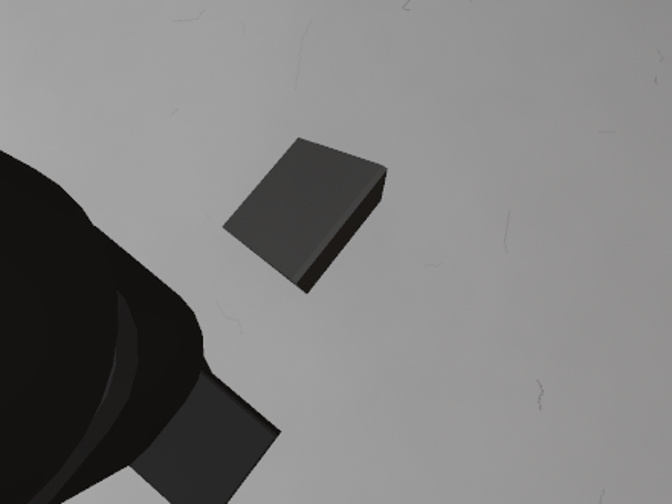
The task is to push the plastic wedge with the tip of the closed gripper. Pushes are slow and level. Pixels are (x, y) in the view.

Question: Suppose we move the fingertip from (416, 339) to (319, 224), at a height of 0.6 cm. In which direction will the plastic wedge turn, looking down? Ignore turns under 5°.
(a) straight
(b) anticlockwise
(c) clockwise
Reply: a
